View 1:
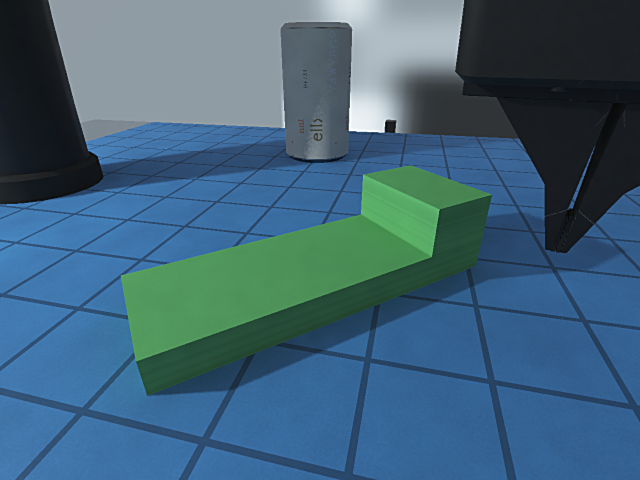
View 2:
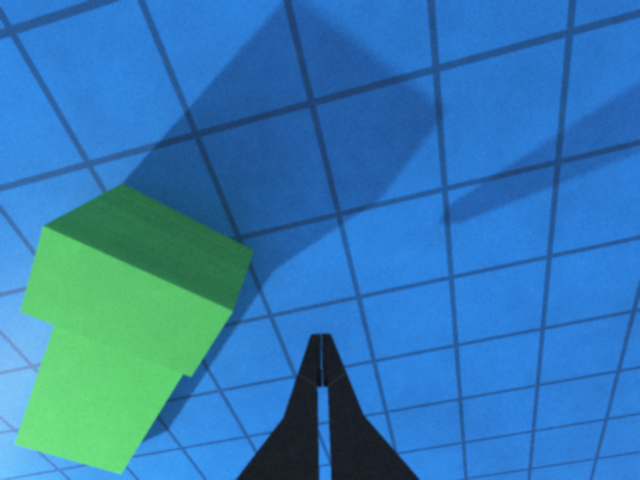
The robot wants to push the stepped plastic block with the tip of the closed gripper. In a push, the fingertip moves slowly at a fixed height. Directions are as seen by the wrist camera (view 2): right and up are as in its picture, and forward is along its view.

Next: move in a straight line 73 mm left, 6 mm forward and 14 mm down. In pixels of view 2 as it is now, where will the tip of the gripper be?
(140, 369)

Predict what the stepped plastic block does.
It slides along with almost no turn.
